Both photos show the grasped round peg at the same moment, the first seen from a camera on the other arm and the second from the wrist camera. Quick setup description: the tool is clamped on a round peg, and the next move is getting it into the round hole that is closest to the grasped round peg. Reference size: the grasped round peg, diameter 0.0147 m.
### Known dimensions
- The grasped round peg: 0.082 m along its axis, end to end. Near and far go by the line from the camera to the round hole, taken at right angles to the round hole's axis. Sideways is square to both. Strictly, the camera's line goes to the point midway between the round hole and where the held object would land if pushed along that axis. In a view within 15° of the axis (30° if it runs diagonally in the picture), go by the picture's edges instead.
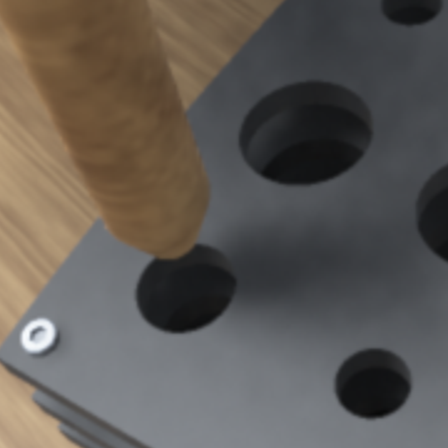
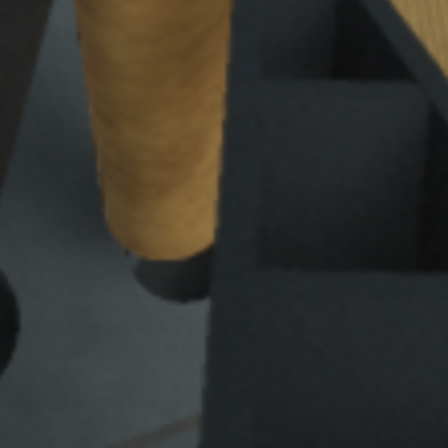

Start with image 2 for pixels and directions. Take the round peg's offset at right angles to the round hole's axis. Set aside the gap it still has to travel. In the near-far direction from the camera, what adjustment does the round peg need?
Move it farther from the camera.

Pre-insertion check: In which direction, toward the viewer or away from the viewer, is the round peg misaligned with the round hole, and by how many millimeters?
Toward the viewer, 1.7 mm

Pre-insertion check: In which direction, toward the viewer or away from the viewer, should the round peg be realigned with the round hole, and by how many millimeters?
Away from the viewer, 1.7 mm

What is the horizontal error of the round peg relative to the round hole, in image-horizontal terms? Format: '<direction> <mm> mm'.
left 1.9 mm

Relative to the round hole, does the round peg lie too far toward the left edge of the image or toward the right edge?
It lies too far toward the left edge.

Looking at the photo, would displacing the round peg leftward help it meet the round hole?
No
